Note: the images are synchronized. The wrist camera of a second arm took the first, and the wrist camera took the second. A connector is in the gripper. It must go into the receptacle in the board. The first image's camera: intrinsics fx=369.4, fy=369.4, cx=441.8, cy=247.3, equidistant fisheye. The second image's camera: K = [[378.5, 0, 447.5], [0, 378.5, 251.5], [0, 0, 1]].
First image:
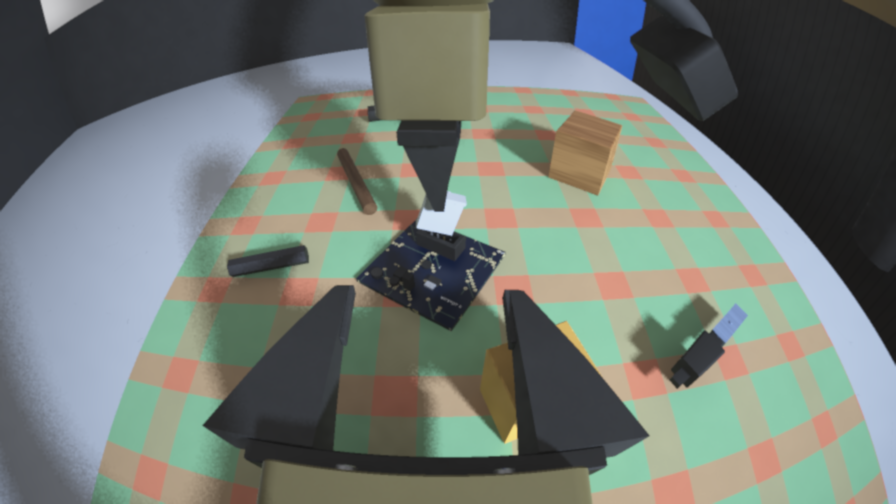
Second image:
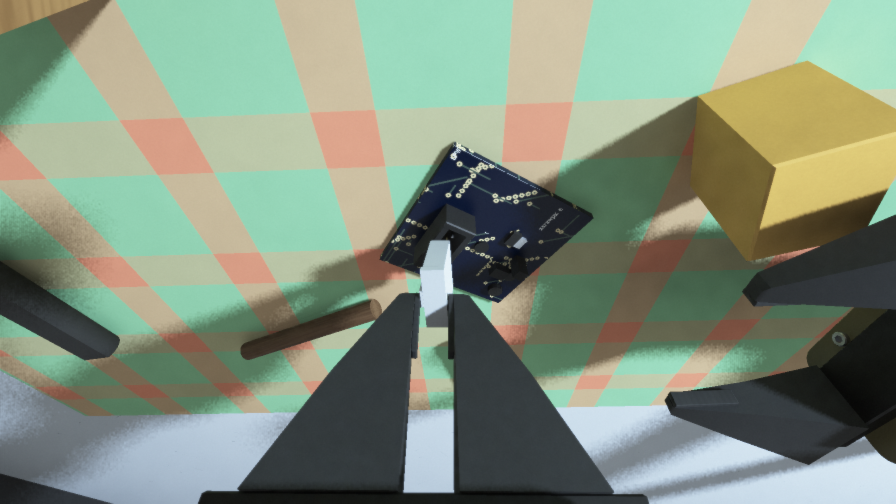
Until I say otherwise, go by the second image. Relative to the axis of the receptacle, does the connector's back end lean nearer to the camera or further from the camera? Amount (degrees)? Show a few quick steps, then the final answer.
If it were straight, the connector would be seen about 48° from end-on
It's seen about 30° from end-on
Its back end leans 48 - 30 = 18° nearer to the camera, so its leading end points further from the camera
=> Nearer, 18°
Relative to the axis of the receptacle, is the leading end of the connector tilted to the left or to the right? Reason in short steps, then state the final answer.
Leading end at (442, 264)
20 mm back along its center line: (435, 295)
If it were straight, that would be at (441, 310)
The difference has a component of 6.0 px to the left
At about 3.13 px/mm, that's 6.0 / 3.13 = 1.9 mm
Its back end leans asin(1.9 / 20) = 5° that way, so its leading end points to the right
=> Right
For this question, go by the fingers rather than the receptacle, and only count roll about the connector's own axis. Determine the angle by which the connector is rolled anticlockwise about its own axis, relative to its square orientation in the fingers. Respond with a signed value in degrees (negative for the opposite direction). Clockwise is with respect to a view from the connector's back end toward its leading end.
6
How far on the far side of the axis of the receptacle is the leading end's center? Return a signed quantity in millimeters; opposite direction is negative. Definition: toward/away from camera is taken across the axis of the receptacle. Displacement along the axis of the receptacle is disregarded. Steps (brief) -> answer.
The second image: leading end at (442, 264), receptacle at (443, 251)
The first image: leading end at (434, 228), receptacle at (440, 233)
Let g be the gap along the axis, d the offset away from the second image's camera, and s the offset to the right in the second image
s ≈ -0.4 mm
In the second image it looks 5.0 mm out along the axis: 0.72 g + 0.7 d = 5.0
In the first image it looks -3.6 mm across the axis (right is positive): -1.0 d - 0.08 s = -3.6
Solving: g = 3.4 mm, d = 3.6 mm
=> 3.6
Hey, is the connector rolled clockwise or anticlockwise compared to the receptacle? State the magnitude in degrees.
Anticlockwise, 35°
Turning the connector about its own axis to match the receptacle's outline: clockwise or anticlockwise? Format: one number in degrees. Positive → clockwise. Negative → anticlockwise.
35
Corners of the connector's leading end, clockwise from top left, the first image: (416, 220), (450, 228), (451, 235), (416, 228)
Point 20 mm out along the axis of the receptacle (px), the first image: (439, 205)
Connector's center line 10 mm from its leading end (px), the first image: (439, 214)
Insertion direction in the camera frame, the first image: [0.02, 0.71, 0.70]
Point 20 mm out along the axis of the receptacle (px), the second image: (443, 295)
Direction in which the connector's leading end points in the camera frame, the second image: [0.09, -0.46, 0.88]
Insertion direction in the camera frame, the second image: [0.00, -0.72, 0.70]
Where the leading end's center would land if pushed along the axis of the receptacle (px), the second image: (442, 257)
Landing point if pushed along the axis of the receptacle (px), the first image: (434, 232)
